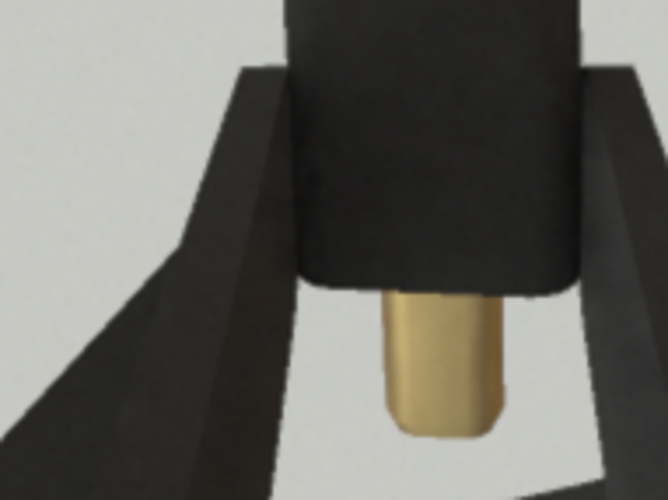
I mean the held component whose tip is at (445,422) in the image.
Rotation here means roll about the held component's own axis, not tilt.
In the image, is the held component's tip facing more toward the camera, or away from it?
away
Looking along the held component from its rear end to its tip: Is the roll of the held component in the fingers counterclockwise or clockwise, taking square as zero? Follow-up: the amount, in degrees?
clockwise, 8.0°
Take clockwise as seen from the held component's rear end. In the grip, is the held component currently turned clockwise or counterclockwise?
clockwise
